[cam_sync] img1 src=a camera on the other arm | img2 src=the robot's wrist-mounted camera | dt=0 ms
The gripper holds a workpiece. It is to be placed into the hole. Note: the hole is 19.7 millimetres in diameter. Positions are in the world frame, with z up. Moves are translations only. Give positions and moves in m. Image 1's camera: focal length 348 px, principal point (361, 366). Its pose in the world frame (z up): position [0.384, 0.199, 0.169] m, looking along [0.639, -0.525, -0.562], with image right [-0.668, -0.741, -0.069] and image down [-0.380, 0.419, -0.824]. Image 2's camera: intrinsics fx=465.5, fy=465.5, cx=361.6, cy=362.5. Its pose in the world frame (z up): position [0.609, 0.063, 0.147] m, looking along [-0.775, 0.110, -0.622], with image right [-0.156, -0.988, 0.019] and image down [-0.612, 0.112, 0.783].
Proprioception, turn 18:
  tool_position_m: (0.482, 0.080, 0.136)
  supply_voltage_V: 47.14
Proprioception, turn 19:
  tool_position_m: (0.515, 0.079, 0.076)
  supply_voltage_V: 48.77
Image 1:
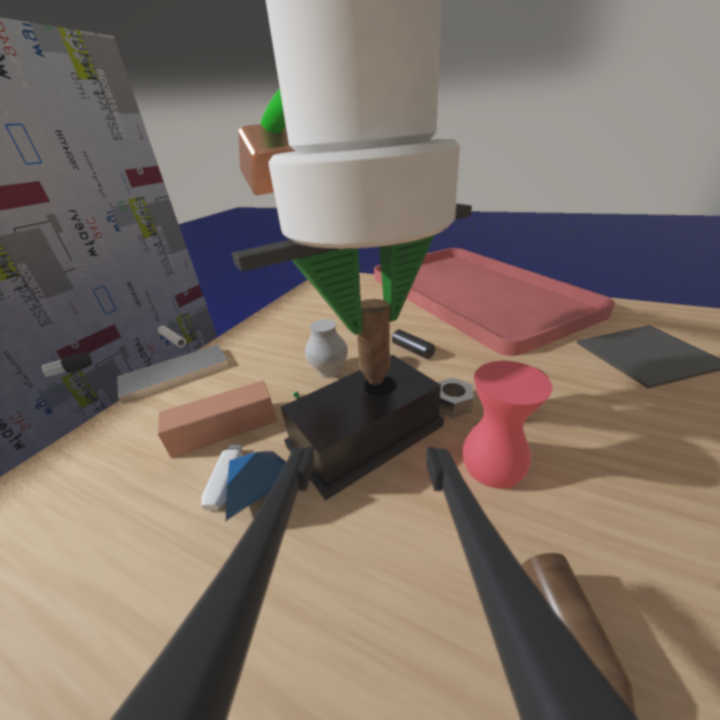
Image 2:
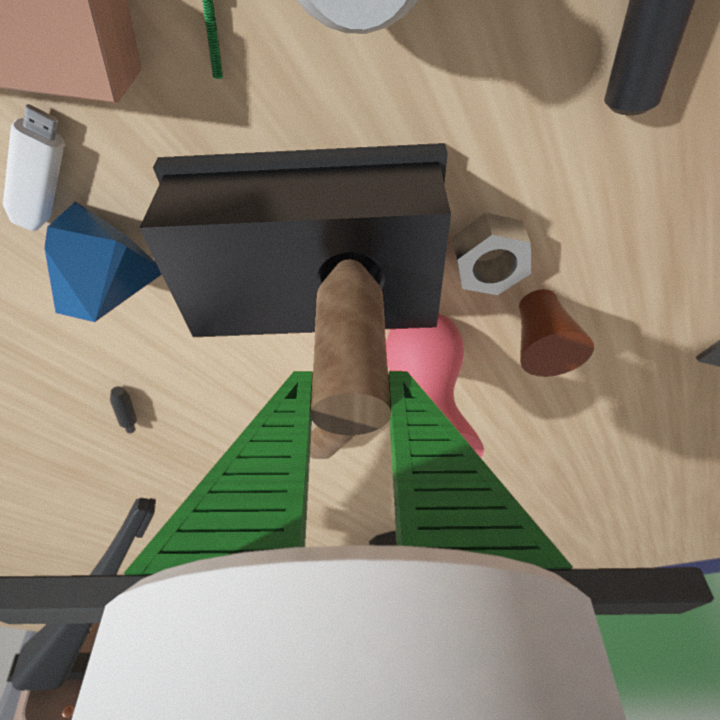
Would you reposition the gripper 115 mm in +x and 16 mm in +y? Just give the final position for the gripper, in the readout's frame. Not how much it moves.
(0.630, 0.095, 0.076)
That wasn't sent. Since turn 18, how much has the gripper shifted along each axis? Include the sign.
(0.033, -0.001, -0.060)
